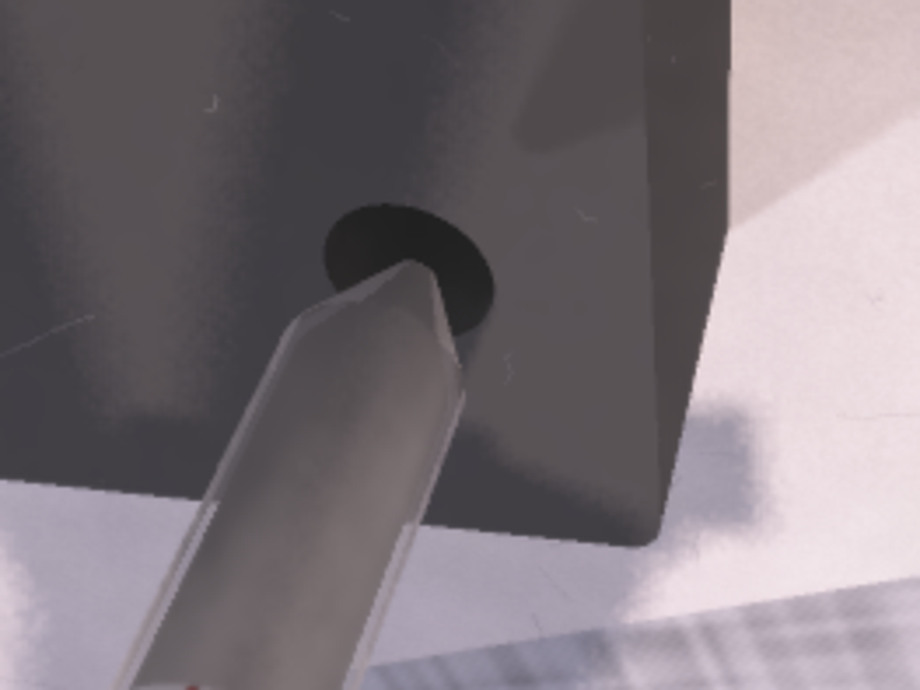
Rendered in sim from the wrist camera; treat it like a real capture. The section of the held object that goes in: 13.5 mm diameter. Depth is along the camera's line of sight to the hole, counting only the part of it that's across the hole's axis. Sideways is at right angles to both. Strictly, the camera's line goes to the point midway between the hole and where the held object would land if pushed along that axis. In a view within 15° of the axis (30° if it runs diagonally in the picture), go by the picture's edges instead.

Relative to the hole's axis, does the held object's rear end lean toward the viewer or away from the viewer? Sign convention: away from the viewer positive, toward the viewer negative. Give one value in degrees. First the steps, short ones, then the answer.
If it were straight, the held object would be seen about 42° from end-on
It's seen about 40° from end-on
Its rear end leans 42 - 40 = 2° toward the viewer, so its leading end points away from the viewer
Answer: -2

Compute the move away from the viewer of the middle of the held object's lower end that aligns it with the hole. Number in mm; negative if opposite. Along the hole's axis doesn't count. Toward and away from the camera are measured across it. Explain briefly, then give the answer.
Leading end at (414, 278), hole at (409, 274)
Gap along the axis ≈ 8.9 mm
Pushed straight in, it lands at (441, 210)
Its miss has a component of 70.9 px toward the viewer
Scale that way ≈ 9.11 px/mm
Offset = 70.9 / 9.11 = 7.8 mm
Answer: 7.8

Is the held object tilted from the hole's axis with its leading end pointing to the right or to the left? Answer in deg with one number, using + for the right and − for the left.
1
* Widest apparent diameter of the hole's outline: 179 px
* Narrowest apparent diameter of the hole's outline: 125 px
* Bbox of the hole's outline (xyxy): [323, 203, 494, 339]
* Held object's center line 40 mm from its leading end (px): (255, 650)
